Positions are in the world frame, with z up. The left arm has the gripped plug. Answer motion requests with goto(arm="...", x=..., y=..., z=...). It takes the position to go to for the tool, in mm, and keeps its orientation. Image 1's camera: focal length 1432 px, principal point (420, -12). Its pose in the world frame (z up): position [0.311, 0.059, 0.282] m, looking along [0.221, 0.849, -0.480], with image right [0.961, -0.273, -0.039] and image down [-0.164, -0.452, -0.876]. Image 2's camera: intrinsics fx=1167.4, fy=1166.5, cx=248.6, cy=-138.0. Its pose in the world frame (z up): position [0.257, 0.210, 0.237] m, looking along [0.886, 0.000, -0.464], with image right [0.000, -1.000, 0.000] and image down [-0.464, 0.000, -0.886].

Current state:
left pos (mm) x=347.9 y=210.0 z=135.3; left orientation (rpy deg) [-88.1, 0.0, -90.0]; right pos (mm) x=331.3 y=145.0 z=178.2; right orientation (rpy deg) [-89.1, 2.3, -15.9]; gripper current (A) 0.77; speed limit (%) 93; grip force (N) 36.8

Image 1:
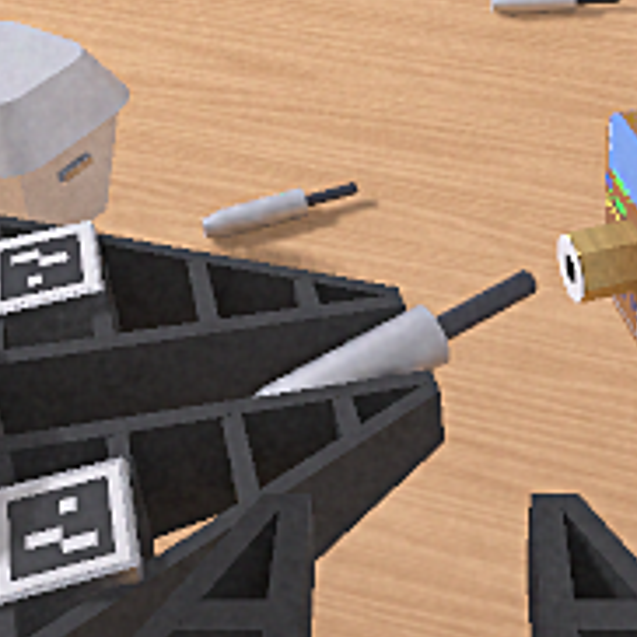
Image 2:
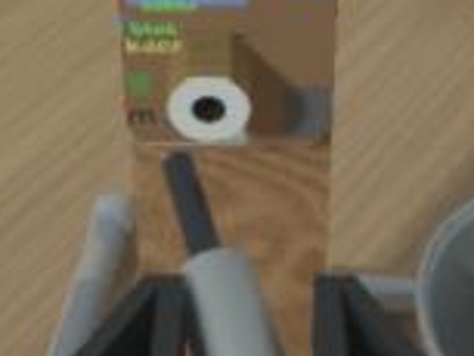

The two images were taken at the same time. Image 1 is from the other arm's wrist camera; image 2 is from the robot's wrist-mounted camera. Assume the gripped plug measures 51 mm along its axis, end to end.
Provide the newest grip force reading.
36.8 N
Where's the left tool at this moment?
x=347.9 y=210.0 z=135.3
